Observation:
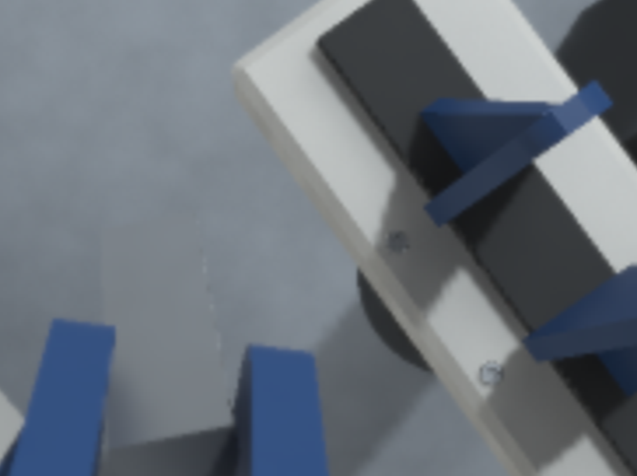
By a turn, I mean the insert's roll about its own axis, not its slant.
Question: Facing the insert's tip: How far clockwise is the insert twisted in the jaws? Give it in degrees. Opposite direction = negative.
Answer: +19
